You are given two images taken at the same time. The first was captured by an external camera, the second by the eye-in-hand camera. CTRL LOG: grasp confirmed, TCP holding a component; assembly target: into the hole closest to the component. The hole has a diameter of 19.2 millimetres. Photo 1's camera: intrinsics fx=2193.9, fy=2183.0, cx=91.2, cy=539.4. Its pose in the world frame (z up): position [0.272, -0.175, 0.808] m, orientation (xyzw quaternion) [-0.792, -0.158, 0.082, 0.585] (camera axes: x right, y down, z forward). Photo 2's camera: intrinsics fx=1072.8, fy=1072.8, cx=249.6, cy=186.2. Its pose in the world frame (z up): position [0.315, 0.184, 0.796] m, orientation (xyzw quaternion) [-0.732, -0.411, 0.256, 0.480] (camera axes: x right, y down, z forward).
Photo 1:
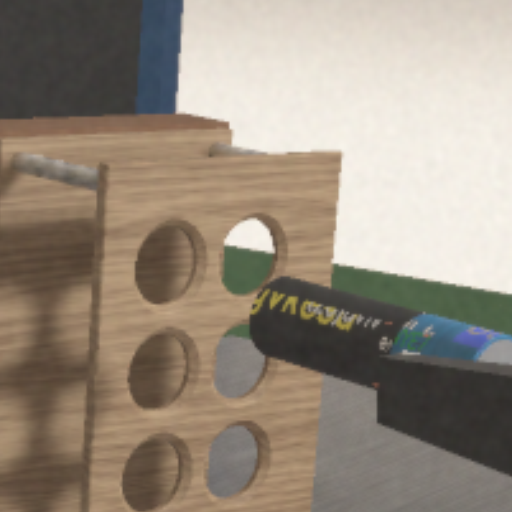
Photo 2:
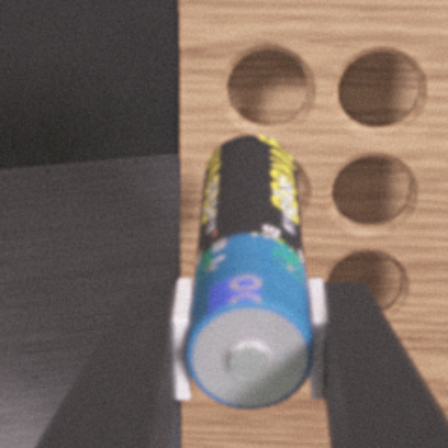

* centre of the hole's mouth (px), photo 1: [170, 266]
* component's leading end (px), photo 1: [278, 316]
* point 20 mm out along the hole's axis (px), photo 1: [225, 282]
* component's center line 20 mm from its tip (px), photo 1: [341, 334]
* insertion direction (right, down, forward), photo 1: [-0.61, -0.27, 0.75]
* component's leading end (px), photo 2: [250, 176]
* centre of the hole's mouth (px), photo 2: [267, 91]
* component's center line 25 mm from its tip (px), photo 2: [250, 233]
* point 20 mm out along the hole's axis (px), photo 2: [268, 121]
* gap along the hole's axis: 4.27 cm
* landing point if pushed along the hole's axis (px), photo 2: [250, 103]
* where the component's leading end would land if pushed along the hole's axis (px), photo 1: [157, 281]

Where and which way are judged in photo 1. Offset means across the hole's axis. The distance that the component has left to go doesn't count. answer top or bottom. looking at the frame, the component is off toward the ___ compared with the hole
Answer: bottom

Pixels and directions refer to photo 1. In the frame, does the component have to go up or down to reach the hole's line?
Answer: It has to go up in the frame.

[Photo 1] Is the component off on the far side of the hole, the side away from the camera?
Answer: No

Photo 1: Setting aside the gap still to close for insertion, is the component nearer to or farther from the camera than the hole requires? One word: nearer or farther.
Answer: nearer

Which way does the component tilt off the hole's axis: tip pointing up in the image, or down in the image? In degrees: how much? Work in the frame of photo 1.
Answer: 0 deg
